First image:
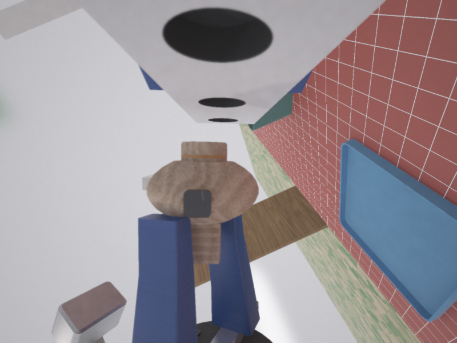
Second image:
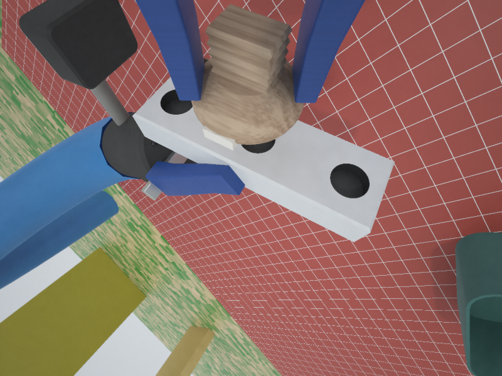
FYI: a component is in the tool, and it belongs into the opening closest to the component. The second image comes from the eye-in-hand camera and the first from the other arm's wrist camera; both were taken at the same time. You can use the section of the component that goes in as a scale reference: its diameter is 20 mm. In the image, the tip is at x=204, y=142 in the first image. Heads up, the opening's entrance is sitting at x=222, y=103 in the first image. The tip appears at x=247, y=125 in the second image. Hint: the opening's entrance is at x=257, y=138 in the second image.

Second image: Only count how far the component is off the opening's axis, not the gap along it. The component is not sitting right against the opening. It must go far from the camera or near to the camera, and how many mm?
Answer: Far from the camera, by 5.5 mm.
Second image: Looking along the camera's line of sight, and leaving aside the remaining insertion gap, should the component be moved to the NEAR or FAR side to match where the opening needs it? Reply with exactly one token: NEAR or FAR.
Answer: FAR
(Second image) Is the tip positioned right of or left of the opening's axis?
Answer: Left
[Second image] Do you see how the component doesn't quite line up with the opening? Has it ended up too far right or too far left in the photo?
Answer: It's ended up too far left.
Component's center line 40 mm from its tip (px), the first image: x=203, y=231
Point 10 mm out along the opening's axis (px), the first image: x=221, y=126
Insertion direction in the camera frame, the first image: [0.02, -1.00, -0.09]
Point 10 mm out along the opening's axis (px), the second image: x=258, y=126
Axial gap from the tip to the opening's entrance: 17.3 mm
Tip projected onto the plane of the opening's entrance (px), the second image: x=247, y=145
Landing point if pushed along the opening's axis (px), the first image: x=204, y=101
